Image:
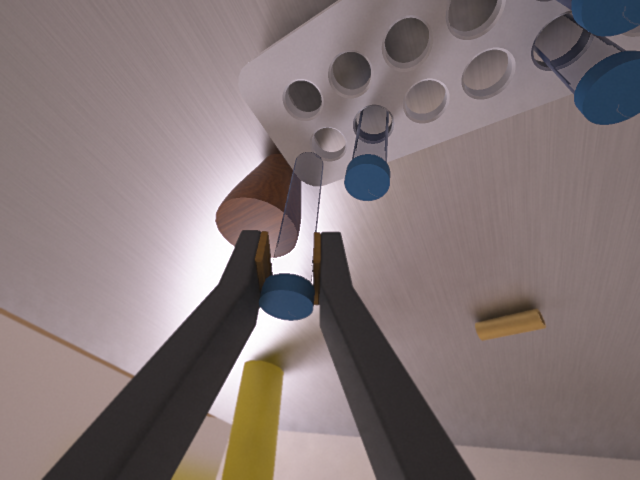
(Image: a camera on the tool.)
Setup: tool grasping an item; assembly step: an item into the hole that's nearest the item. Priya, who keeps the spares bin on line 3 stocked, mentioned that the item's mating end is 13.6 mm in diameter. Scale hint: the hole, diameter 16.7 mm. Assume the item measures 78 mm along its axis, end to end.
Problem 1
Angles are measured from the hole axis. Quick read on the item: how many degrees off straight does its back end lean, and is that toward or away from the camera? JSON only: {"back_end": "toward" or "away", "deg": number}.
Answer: {"back_end": "toward", "deg": 3}
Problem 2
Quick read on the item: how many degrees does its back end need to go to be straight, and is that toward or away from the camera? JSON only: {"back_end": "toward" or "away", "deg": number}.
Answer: {"back_end": "away", "deg": 3}
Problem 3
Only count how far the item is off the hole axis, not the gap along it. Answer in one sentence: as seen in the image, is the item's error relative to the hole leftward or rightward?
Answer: Its error is leftward.
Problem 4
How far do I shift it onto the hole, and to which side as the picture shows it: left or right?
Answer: 5.9 mm to the right
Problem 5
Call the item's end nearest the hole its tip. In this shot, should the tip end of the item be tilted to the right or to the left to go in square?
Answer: It should be tilted to the right.
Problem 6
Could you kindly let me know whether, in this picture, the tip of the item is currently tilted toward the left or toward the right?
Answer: The tip is tilted toward the left.
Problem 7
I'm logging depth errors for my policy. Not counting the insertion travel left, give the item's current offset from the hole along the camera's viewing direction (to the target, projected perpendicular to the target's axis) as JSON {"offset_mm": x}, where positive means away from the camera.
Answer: {"offset_mm": 5.4}
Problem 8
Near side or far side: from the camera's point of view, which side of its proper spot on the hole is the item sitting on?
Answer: Far side
